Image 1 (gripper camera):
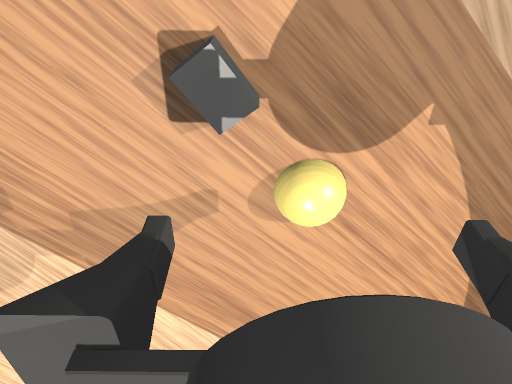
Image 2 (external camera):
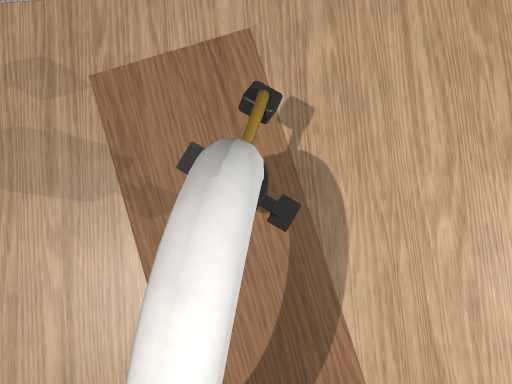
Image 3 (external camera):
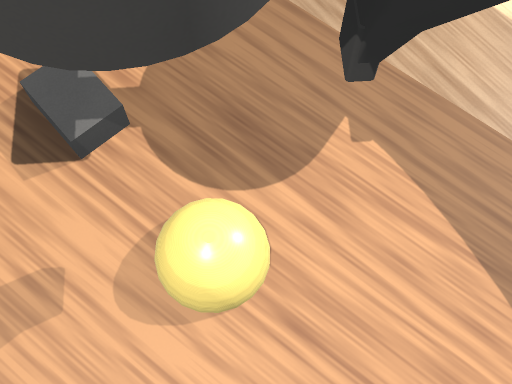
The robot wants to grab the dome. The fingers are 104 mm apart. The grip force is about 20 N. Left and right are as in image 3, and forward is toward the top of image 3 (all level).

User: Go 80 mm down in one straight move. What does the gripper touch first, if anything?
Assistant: The table
